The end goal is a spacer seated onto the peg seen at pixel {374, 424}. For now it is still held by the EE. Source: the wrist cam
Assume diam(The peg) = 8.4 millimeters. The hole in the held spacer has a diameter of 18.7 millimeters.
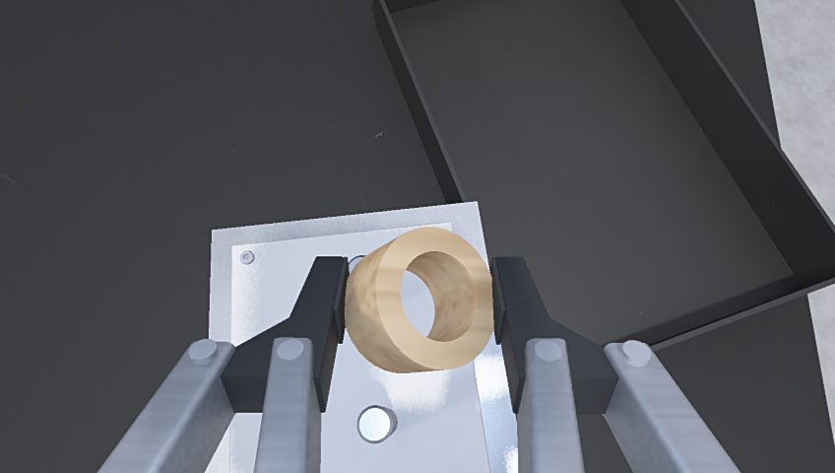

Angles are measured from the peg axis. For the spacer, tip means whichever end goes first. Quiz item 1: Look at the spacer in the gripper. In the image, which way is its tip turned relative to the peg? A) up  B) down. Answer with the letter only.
A
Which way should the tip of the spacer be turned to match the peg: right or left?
Right
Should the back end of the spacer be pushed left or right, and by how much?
Left, 30°
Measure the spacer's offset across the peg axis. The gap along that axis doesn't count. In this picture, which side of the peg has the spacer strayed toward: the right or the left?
It has strayed toward the right.
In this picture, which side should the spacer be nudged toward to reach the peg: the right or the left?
It should be nudged toward the left.
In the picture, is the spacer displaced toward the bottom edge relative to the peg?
No
